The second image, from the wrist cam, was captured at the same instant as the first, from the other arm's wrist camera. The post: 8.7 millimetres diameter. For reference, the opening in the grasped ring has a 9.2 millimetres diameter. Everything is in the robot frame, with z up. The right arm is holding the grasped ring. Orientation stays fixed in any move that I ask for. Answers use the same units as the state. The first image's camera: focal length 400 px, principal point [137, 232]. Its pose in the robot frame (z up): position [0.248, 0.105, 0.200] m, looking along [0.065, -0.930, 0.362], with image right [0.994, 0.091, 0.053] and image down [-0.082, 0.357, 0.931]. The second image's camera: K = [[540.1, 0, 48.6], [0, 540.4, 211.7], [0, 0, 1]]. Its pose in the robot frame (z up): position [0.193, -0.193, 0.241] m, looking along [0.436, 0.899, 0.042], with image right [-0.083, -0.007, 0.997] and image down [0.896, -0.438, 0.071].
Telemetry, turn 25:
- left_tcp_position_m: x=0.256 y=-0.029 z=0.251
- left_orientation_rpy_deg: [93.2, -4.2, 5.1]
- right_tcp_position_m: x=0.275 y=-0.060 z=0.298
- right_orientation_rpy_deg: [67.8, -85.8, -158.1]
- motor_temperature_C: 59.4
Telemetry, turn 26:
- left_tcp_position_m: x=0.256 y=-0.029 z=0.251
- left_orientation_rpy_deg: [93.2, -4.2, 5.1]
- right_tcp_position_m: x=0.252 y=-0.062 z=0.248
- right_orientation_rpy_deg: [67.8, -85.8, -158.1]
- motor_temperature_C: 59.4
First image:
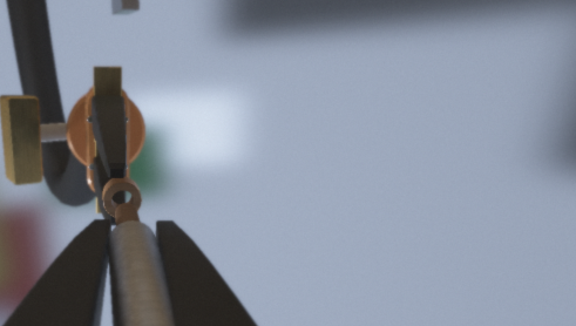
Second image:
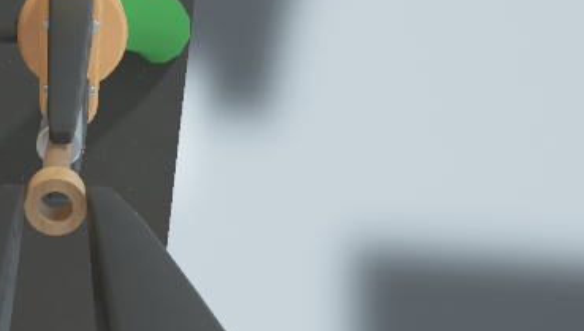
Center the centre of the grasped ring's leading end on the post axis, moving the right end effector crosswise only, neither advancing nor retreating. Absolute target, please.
x=0.253 y=-0.062 z=0.247
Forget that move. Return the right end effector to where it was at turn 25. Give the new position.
x=0.275 y=-0.060 z=0.298
